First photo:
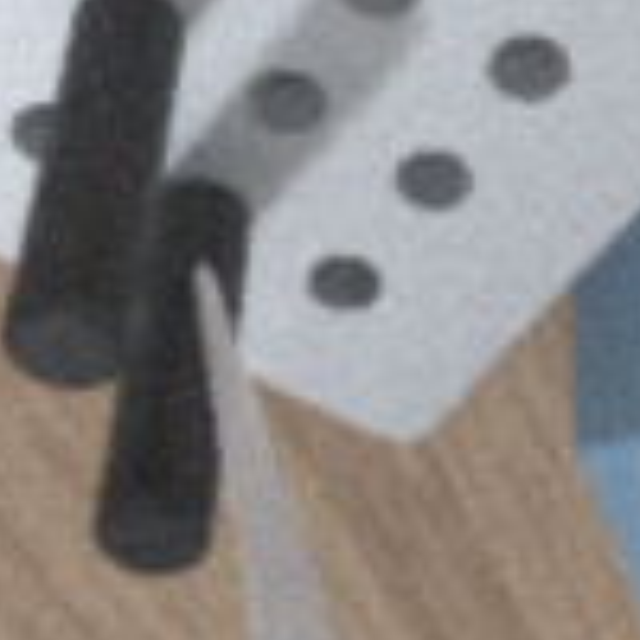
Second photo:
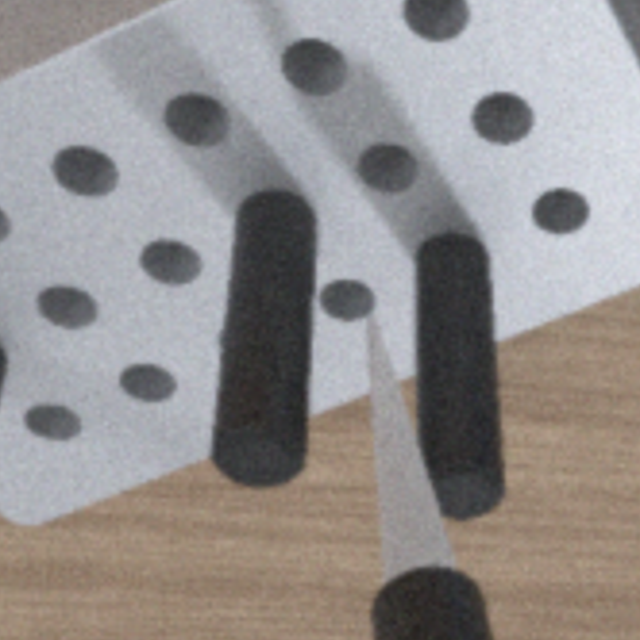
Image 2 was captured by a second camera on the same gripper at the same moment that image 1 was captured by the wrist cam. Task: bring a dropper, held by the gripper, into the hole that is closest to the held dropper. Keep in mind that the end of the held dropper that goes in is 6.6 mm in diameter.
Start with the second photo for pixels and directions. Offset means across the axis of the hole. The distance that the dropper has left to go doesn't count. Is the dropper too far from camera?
Yes

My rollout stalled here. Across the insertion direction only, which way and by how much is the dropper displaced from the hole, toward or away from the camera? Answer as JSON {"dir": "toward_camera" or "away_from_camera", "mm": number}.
{"dir": "away_from_camera", "mm": 5}

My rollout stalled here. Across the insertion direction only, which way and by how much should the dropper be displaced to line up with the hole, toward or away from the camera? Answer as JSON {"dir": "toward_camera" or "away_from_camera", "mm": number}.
{"dir": "toward_camera", "mm": 5}

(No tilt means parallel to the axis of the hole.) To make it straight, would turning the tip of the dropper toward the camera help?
Yes

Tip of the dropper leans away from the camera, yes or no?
Yes

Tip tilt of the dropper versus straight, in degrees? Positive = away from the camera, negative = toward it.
+14°

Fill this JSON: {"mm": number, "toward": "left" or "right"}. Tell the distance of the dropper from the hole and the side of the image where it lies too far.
{"mm": 2, "toward": "left"}

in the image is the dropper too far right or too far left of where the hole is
too far left

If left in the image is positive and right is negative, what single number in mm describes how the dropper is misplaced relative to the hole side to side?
+2 mm

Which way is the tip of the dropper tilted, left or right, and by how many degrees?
Left, 6 degrees

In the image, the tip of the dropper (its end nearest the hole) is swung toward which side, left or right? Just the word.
left
